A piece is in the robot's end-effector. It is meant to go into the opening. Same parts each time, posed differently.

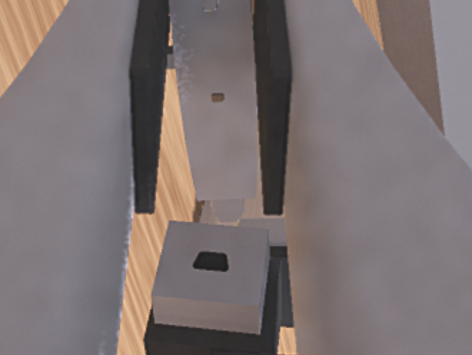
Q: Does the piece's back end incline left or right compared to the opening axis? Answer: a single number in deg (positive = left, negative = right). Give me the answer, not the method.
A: 1
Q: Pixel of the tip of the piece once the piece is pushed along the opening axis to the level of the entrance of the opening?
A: [231, 247]

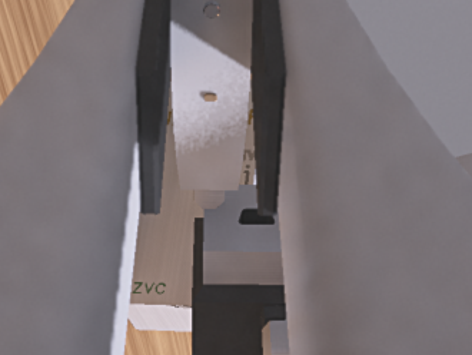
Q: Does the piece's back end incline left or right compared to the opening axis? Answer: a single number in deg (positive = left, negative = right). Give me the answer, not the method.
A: 0
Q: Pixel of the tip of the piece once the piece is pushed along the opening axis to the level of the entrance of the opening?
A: [209, 207]

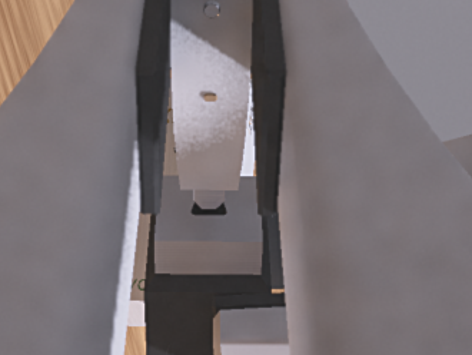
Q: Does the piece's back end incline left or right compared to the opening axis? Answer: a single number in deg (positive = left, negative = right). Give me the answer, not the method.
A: 0
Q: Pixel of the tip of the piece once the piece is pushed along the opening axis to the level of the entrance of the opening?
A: [209, 207]
